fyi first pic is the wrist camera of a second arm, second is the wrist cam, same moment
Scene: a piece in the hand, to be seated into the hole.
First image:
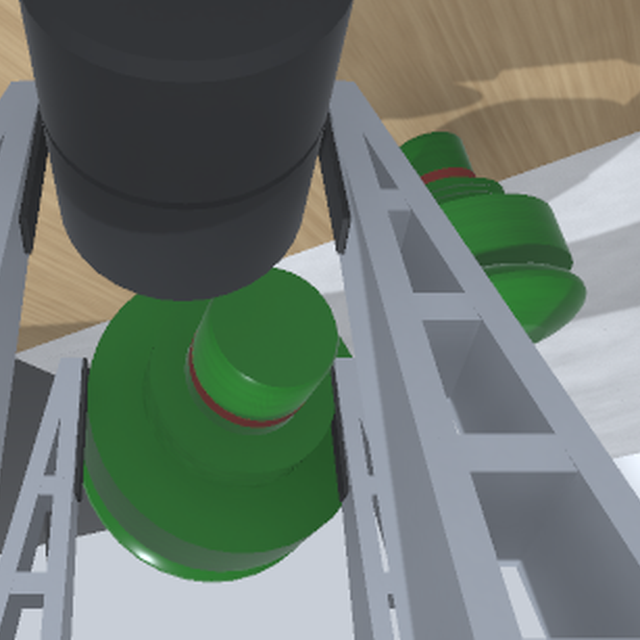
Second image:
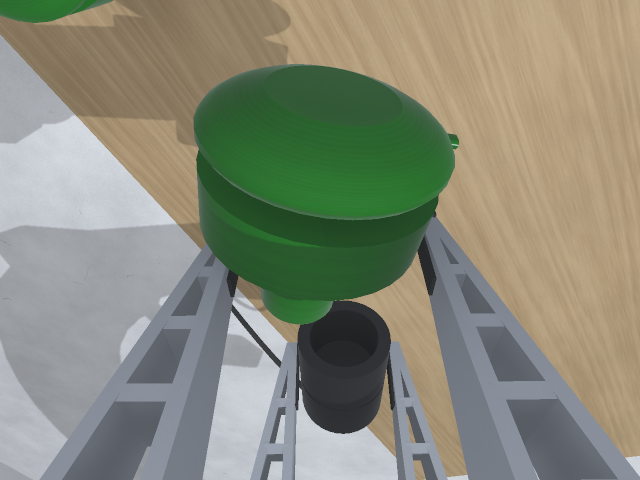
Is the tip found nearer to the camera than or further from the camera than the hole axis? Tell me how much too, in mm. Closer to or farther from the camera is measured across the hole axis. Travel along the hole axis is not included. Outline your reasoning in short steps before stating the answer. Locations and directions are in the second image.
The second image: tip at (297, 295), hole at (343, 336)
The first image: tip at (274, 324), hole at (181, 188)
Let g be the gap along the axis, d the offset away from the second image's camera, and s the offset to the right in the second image
s ≈ -16.0 mm
In the second image it looks 11.7 mm out along the axis: 0.58 g + 0.81 d + 0.07 s = 11.7
In the first image it looks 22.6 mm out along the axis: 0.55 g - 0.83 d + 0.01 s = 22.6
Solving: g = 31.4 mm, d = -6.6 mm
=> nearer, 6.6 mm

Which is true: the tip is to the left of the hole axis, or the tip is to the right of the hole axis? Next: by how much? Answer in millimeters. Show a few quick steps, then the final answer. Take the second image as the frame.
Tip at (297, 295), hole at (343, 336)
Gap along the axis ≈ 31.4 mm
Pushed straight in, it lands at (301, 351)
Its miss has a component of 42.8 px to the left
Scale that way ≈ 2.67 px/mm
Offset = 42.8 / 2.67 = 16.0 mm
=> left, 16.0 mm

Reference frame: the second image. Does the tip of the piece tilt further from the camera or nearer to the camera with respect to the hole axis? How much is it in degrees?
further, 1 degree
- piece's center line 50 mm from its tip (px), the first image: (213, 425)
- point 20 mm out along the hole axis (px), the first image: (180, 256)
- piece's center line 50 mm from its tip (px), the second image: (321, 161)
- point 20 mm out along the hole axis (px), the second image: (345, 302)
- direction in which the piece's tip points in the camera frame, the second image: [-0.15, 0.73, 0.66]
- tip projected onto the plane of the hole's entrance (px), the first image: (296, 228)

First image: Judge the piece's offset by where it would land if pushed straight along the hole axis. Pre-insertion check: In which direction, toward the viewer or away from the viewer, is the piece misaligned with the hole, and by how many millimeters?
Toward the viewer, 4.2 mm
